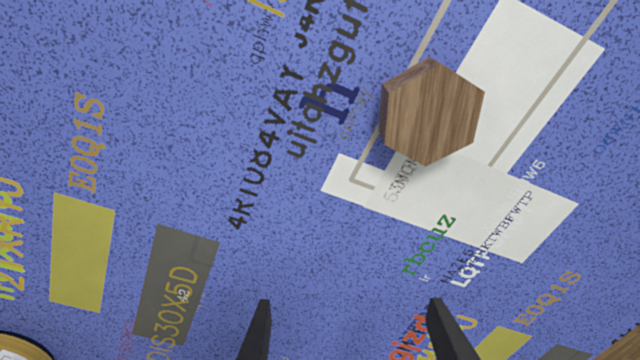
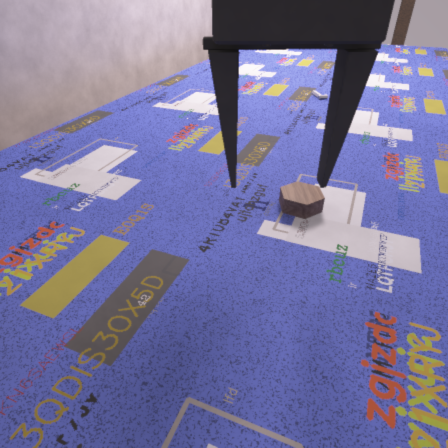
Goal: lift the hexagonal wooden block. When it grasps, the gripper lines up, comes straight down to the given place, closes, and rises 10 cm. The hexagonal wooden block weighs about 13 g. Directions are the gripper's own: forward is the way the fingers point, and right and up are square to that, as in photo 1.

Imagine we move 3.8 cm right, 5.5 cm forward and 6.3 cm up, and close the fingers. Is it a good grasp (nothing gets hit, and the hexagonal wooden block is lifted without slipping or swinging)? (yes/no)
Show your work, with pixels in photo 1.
Open fingertips: [360, 111] and [498, 111]
Their height above the table: 0.6 cm
Way in: clear.
The fingers overlap it by 1.1 cm from their tips.
Width at the pads: 3.8 cm
Once gripped, the pads press on it head-on.
Weight: about 13 g
Center of mass: [427, 113], 0.0 cm horizontally from the middle of where it's gripped
The pads can hold that.
Answer: yes
